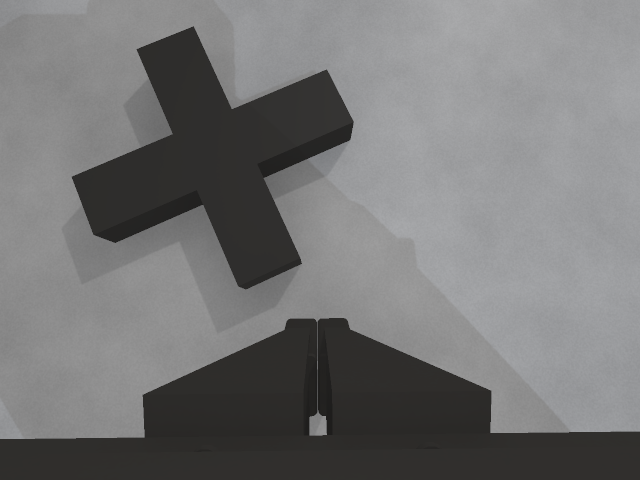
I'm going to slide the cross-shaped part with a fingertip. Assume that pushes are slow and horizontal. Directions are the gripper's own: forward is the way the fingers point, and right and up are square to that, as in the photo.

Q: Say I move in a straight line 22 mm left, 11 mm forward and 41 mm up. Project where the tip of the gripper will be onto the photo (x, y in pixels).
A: [256, 226]

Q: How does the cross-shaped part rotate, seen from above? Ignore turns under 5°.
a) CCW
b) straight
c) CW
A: b
